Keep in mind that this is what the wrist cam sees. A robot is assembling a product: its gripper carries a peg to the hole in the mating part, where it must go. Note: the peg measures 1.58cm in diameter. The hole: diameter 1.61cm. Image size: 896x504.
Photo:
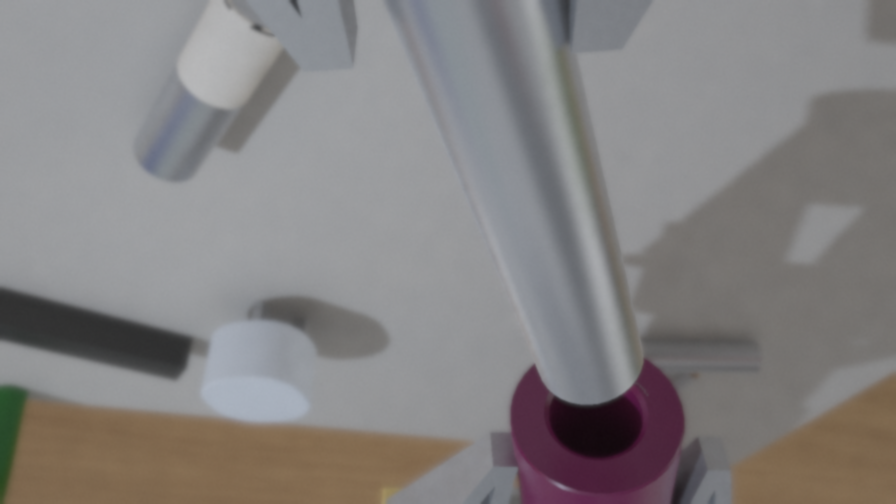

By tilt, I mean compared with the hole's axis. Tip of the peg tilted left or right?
Right

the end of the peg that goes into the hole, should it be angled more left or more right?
left

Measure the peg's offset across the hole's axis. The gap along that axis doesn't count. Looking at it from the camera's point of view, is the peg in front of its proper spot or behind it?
front

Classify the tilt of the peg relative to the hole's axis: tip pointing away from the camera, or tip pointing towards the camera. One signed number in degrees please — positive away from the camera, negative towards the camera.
1.6
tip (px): (589, 357)
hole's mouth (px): (595, 412)
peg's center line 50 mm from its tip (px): (505, 93)
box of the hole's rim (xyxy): [548, 372, 643, 455]
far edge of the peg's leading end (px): (590, 314)
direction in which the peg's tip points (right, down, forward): [0.31, 0.64, 0.71]
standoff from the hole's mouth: 21.6 mm
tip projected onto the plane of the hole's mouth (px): (588, 428)
